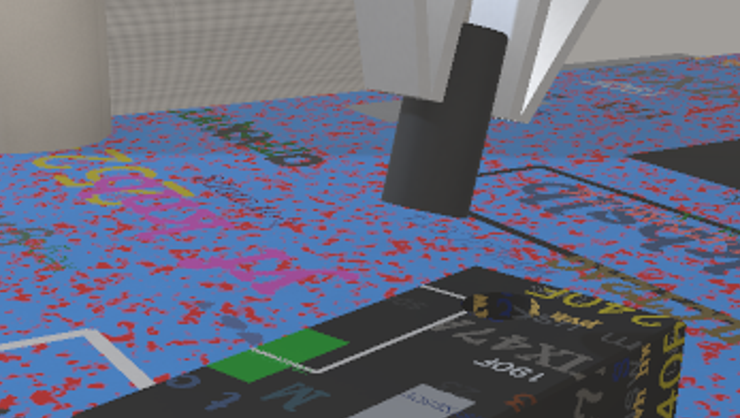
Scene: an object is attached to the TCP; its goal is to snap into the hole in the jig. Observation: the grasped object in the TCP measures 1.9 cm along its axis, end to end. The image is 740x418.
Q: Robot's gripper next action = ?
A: Swing the object's back end 10° left and 13° to the near side, pivoting on its lower end. Shift the object 9.3 mm right and 11.3 mm to the far side. Then guide it straight in.

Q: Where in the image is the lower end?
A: (424, 209)

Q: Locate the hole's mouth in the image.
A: (501, 305)

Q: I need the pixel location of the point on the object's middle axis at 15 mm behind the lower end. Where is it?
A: (455, 69)

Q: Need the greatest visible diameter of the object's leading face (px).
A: 89 px

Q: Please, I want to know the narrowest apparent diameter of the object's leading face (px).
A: 4 px

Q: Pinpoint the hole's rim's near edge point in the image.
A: (502, 320)

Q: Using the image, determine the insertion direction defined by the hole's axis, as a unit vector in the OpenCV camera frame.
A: [0.00, 0.92, 0.39]

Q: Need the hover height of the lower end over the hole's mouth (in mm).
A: 14.7 mm

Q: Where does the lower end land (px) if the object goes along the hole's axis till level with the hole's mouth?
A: (419, 336)
